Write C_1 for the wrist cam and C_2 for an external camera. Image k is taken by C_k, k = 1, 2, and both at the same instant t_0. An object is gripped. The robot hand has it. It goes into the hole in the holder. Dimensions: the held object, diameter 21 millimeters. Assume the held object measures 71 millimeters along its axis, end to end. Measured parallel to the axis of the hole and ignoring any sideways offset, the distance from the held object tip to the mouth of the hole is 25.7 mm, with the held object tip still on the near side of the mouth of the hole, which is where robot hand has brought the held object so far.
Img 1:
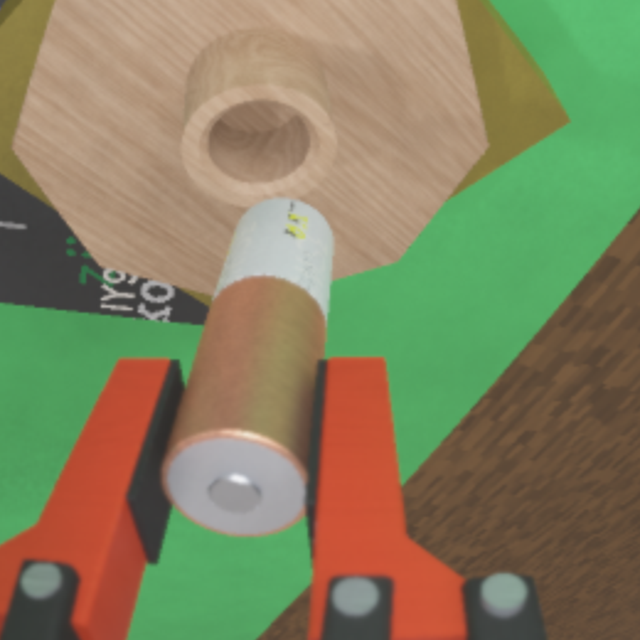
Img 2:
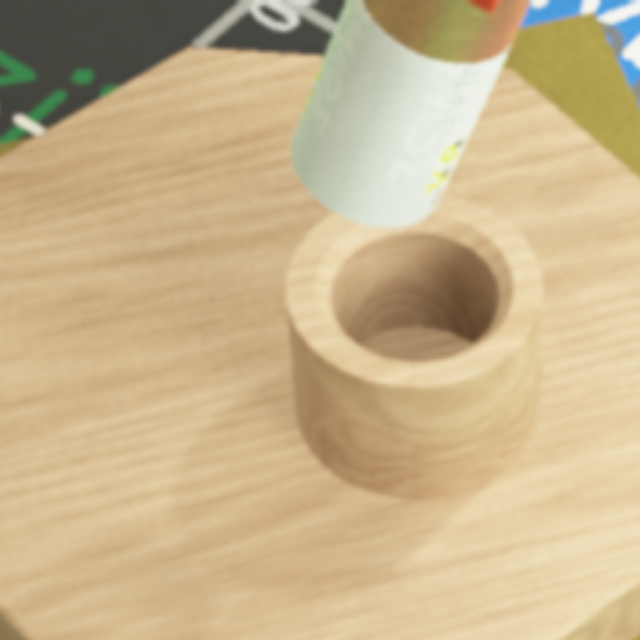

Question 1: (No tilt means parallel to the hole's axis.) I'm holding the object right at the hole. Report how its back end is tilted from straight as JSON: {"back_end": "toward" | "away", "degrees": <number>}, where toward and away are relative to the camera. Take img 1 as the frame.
{"back_end": "toward", "degrees": 16.9}
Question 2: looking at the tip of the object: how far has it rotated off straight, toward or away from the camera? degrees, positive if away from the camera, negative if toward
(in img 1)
+16.9°
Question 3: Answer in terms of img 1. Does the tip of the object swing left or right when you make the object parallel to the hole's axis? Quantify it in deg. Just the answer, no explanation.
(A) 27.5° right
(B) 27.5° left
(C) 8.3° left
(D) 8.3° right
C
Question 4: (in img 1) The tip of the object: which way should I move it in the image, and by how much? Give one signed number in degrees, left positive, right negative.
8.3°
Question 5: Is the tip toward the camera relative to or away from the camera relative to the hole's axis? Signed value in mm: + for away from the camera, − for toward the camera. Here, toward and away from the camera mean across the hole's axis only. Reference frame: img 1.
4.9
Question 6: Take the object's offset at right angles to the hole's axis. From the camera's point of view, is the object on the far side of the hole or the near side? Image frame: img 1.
The far side
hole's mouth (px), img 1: [259, 149]
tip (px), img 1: [284, 242]
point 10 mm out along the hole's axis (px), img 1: [260, 177]
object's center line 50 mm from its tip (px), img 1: [253, 396]
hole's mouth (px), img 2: [414, 286]
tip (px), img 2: [365, 169]
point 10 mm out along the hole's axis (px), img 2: [413, 238]
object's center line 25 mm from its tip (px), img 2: [423, 35]
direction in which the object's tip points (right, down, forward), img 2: [-0.36, 0.53, 0.77]
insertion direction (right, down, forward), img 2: [-0.05, 0.53, 0.85]
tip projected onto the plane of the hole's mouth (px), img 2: [370, 297]
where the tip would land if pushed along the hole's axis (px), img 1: [277, 165]
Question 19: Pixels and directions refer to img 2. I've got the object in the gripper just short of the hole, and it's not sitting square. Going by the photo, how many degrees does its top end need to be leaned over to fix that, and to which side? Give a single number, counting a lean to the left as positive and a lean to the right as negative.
18.7°
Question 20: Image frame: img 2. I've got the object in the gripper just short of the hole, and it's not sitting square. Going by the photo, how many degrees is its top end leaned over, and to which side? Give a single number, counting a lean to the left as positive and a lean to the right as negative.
-18.7°
